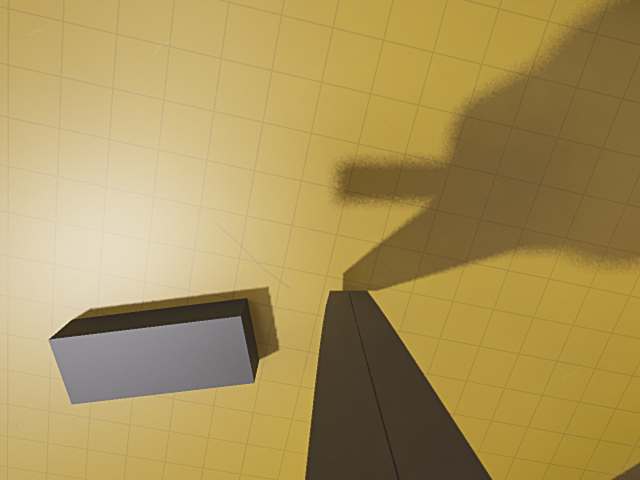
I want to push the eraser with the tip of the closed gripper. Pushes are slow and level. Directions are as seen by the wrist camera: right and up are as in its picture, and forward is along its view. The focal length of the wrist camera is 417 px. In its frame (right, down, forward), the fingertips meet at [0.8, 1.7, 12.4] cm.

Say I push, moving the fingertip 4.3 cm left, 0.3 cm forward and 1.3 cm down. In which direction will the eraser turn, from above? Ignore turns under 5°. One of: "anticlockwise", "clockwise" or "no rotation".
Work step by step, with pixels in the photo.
The push goes from [347, 297] to [206, 336].
In the photo, it goes mostly left.
The center of mass is at [160, 350].
The push's line passes through the center of mass.
Pushing left, through the center of mass, slides it with almost no turn.
Answer: no rotation
